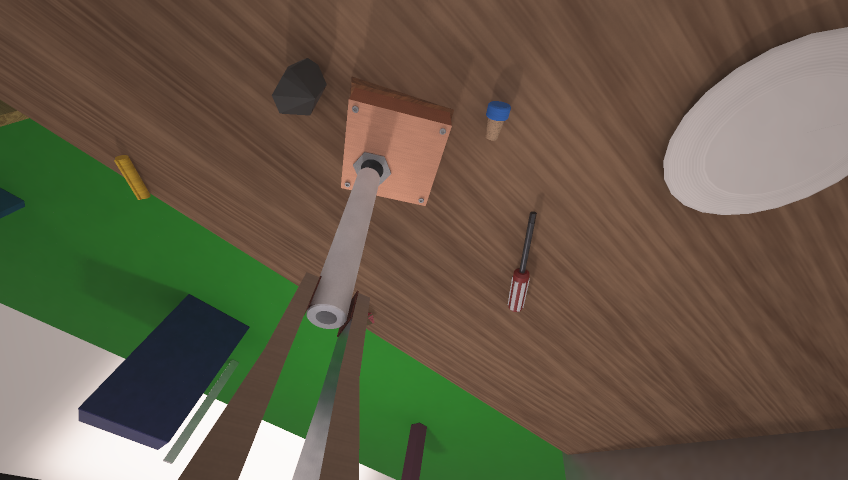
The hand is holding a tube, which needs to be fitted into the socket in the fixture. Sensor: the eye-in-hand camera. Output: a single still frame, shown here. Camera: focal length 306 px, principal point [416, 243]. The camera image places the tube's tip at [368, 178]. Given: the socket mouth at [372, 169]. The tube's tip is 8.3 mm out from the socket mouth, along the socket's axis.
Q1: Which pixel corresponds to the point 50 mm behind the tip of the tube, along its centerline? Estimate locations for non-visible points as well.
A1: [358, 212]

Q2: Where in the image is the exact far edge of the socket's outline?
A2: [369, 179]

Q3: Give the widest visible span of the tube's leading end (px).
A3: 23 px

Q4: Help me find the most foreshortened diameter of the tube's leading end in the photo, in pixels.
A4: 20 px

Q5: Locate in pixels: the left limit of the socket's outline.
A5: [361, 166]

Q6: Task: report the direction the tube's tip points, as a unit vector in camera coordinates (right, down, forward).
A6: [0.02, -0.63, 0.78]

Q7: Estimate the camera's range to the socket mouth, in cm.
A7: 26.3 cm

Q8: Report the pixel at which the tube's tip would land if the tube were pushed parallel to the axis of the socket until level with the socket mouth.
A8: [370, 172]

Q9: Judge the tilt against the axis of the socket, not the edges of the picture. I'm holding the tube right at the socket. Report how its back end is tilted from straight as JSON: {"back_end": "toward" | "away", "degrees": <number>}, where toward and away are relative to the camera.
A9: {"back_end": "toward", "degrees": 4}

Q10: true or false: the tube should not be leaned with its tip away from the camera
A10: true

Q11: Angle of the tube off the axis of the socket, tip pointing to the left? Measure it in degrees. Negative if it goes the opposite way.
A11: -1

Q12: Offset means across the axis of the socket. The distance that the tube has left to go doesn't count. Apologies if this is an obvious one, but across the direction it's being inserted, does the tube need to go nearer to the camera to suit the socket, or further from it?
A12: nearer

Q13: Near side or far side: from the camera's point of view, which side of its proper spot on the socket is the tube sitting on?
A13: Far side
